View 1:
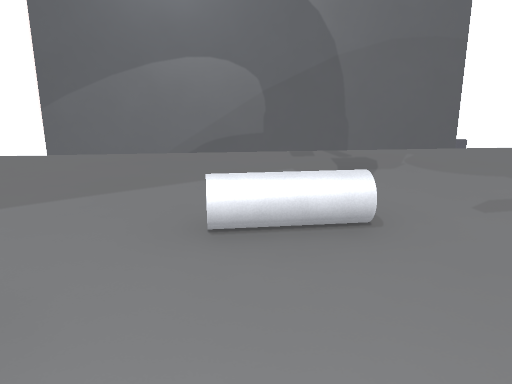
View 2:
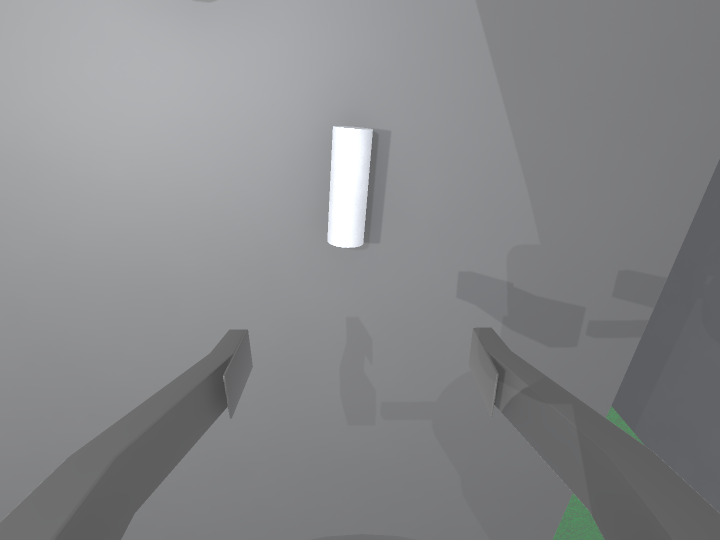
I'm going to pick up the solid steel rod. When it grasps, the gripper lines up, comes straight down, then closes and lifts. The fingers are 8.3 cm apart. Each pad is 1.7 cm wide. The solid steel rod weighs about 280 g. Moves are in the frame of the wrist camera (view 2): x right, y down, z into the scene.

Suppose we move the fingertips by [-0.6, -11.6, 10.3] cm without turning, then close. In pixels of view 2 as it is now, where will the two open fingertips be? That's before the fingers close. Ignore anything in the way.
[286, 134] and [416, 133]

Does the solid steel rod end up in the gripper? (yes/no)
yes

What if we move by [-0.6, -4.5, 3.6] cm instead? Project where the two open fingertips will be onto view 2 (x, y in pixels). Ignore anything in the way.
[258, 237] and [435, 236]

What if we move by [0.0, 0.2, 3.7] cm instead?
[272, 336] and [448, 334]

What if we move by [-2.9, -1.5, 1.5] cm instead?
[191, 304] and [391, 302]

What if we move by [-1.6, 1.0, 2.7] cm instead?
[231, 359] and [417, 358]
